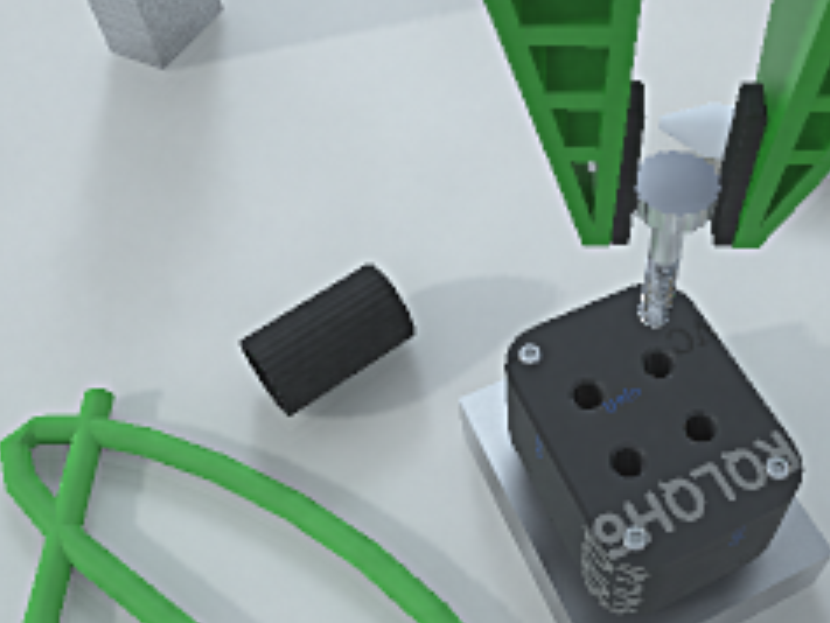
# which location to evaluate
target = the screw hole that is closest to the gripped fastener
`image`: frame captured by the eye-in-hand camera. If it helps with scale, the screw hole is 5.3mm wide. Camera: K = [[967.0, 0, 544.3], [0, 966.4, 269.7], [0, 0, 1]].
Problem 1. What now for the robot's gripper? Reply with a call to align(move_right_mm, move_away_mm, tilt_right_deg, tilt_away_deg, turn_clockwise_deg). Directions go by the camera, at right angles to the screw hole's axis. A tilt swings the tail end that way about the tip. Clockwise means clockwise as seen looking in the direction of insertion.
align(-0.1, 0.0, 0, 0, 0)
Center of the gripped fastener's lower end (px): (654, 314)
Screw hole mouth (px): (628, 461)
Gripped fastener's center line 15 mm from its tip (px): (666, 243)
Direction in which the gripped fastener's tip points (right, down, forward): [0.00, 0.60, 0.80]
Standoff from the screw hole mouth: 43.2 mm
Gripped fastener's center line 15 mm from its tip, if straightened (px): (666, 243)
